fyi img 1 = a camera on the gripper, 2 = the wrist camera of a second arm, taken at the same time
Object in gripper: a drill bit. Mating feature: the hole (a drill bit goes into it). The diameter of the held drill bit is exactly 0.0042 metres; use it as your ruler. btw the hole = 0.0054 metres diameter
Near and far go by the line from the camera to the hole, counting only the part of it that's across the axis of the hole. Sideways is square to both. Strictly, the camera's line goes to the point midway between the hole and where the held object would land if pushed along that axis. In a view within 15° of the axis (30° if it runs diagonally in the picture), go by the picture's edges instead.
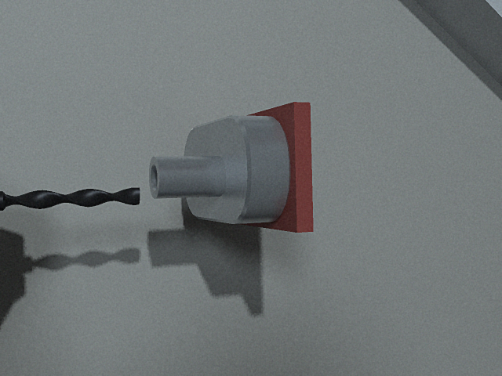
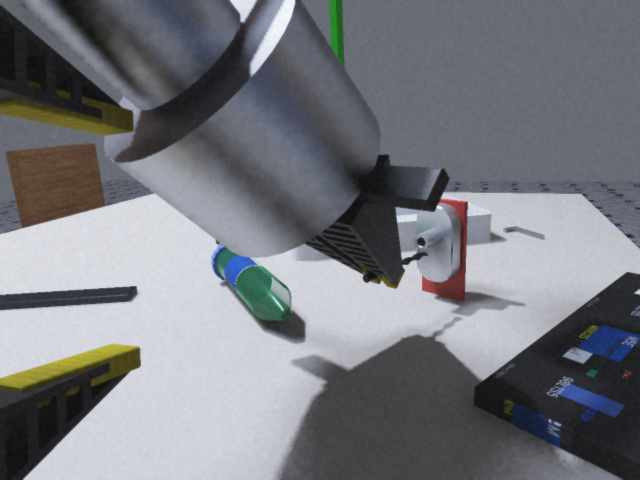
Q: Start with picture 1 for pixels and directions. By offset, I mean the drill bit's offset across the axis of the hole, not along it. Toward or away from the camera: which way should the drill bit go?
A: Toward the camera

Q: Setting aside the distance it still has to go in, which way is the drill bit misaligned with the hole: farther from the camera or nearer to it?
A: Farther

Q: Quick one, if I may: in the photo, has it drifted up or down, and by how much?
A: Down, 4 mm

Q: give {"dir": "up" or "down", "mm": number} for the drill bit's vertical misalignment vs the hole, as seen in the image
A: {"dir": "down", "mm": 4}
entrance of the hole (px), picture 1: (154, 177)
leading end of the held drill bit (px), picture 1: (139, 196)
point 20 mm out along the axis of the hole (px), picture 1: (62, 179)
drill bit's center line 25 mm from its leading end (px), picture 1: (25, 200)
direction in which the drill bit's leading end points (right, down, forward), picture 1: [0.91, -0.03, 0.42]
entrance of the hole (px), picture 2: (420, 242)
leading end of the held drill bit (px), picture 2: (425, 253)
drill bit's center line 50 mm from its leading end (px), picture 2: (369, 277)
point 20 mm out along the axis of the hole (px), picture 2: (400, 250)
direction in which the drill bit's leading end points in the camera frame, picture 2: [0.68, -0.19, 0.71]
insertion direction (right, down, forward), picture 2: [0.68, -0.21, 0.70]
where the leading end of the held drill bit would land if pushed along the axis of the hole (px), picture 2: (427, 252)
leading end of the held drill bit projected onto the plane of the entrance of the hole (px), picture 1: (148, 195)

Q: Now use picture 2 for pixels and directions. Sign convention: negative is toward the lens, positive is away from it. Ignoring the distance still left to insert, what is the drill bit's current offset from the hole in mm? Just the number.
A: -1

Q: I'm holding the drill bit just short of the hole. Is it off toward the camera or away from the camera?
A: It's off toward the camera.
